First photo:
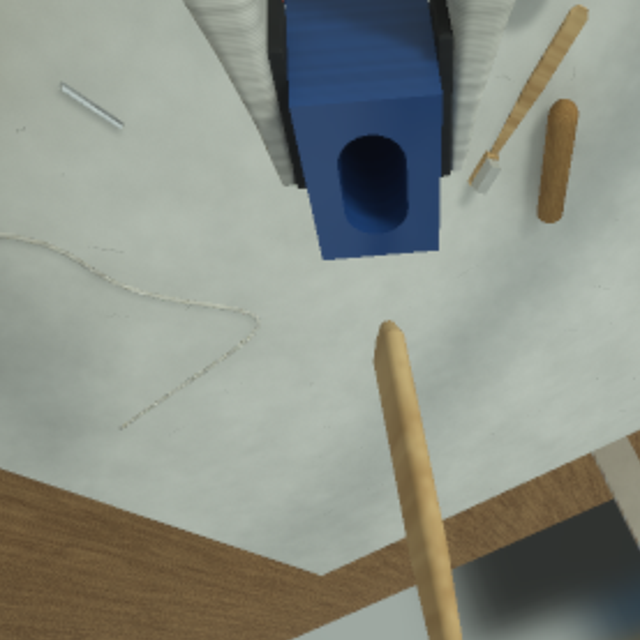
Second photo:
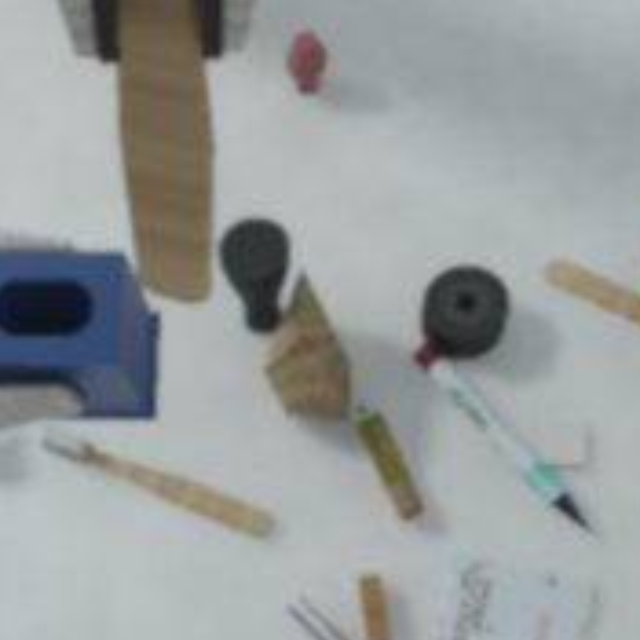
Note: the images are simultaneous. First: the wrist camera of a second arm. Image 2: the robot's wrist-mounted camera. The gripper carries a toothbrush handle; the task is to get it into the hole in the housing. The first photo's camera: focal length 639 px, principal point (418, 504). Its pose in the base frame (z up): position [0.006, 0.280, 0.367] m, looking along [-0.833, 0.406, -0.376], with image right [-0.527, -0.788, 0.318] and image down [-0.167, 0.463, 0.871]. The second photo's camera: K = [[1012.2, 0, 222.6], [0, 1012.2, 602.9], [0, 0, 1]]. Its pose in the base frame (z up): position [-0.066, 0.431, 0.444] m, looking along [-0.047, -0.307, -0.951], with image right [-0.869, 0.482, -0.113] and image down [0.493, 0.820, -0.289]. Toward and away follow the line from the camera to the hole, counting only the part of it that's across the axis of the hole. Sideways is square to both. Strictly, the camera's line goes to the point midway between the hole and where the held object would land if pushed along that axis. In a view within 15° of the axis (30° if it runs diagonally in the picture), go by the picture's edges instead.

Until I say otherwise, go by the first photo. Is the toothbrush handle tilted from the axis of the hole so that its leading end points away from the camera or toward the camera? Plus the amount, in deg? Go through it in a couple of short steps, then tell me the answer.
If it were straight, the toothbrush handle would be seen about 54° from end-on
It's seen about 60° from end-on
Its rear end leans 60 - 54 = 6° away from the camera, so its leading end points toward the camera
Final answer: Toward, 6°

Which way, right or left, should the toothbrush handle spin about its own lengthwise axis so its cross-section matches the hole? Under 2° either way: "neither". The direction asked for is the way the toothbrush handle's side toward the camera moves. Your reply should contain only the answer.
Left

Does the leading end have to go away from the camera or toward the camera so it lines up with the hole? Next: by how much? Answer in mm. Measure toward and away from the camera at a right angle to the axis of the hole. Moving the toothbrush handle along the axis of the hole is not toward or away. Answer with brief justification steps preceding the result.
The first photo: leading end at (384, 331), hole at (374, 188)
The second photo: leading end at (175, 293), hole at (41, 307)
Let g be the gap along the axis, d the offset away from the first photo's camera, and s the offset to the right in the first photo
s ≈ -0.6 mm
In the first photo it looks 26.8 mm out along the axis: 0.68 g + 0.73 d = 26.8
In the second photo it looks -12.1 mm out along the axis: 0.42 g - 0.56 d + 0.71 s = -12.1
Solving: g = 9.4 mm, d = 27.9 mm
Final answer: Toward, 27.9 mm
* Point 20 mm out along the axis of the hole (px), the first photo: (383, 282)
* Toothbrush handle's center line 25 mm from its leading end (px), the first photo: (406, 442)
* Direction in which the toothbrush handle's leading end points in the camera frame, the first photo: [-0.19, -0.95, 0.25]
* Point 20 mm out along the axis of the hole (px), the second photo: (11, 267)
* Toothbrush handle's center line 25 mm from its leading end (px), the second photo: (170, 223)
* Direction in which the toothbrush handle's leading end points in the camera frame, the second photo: [-0.02, 0.15, 0.99]
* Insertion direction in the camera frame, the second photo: [0.08, 0.07, 0.99]
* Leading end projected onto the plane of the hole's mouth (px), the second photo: (181, 311)
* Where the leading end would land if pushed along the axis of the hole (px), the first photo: (381, 294)

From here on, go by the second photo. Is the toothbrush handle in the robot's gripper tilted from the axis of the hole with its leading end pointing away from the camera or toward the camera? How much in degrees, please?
Toward, 1°
